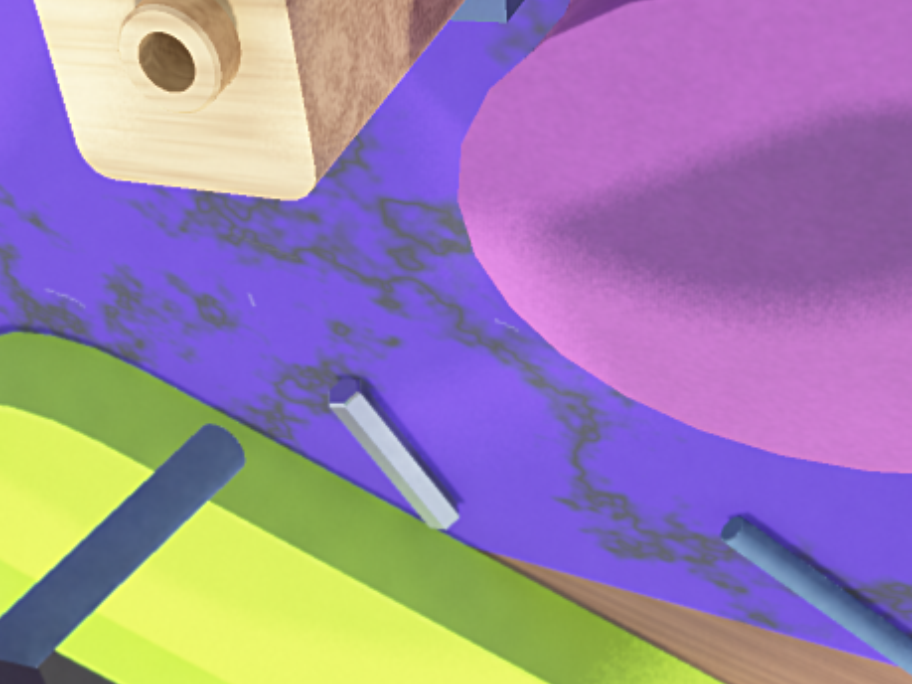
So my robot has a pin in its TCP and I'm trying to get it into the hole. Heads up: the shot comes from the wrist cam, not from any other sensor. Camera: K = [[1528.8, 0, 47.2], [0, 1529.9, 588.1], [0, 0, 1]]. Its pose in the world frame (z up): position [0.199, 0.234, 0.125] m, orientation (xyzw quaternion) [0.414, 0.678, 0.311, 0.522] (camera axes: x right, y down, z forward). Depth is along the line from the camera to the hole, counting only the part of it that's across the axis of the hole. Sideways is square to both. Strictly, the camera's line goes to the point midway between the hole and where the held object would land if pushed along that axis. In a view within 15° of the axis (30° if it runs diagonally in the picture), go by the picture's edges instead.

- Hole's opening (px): (166, 62)
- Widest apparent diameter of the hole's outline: 68 px
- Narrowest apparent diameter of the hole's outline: 49 px
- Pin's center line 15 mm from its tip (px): (106, 557)
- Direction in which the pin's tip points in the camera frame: [0.67, -0.63, 0.40]
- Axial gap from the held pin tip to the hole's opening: 2.36 cm
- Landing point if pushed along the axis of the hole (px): (352, 275)
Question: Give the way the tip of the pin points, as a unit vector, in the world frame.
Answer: [0.16, 0.30, -0.94]
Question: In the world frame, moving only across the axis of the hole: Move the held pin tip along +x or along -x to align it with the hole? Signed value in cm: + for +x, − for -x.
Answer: -0.76
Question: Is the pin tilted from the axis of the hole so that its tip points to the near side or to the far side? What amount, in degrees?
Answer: 5° to the near side
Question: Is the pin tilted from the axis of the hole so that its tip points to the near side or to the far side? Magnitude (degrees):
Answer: 5° to the near side
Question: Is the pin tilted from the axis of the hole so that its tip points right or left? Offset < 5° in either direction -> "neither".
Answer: Right
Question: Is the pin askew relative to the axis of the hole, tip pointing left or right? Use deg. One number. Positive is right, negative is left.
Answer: +8
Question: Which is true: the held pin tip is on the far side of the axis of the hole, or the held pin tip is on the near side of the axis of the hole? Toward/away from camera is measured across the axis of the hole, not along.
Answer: Far side
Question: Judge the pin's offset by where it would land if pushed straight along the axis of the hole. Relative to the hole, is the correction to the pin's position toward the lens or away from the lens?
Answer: Toward the lens
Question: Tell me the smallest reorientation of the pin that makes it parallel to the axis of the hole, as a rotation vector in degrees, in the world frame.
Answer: [-8, -3, -2]
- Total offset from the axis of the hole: 2.51 cm
